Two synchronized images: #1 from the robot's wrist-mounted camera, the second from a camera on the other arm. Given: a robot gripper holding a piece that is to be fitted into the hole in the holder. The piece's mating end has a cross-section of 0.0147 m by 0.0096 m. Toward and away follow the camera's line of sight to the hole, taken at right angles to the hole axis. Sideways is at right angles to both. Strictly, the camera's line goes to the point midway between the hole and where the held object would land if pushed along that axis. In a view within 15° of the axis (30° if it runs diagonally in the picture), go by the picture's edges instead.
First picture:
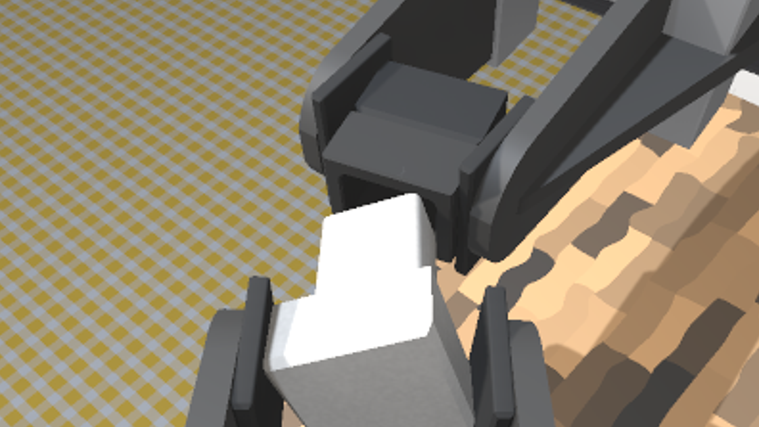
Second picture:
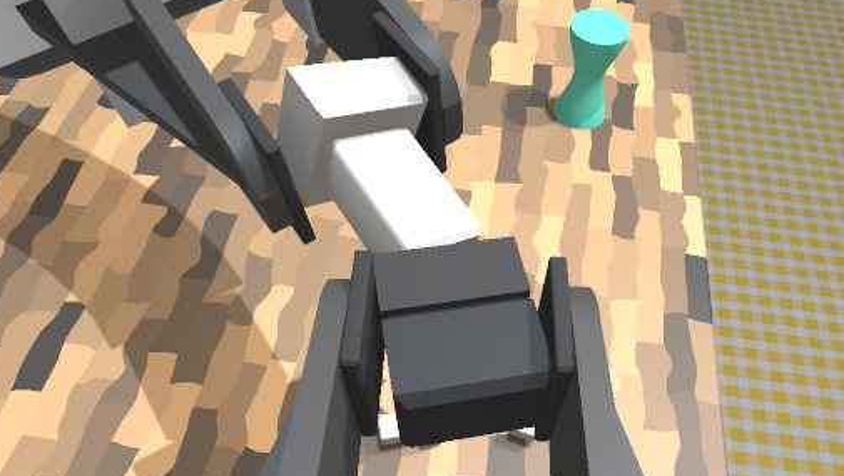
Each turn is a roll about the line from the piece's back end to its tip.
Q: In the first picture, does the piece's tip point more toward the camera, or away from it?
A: Away
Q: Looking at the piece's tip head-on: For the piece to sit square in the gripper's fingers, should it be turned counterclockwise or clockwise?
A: Counterclockwise
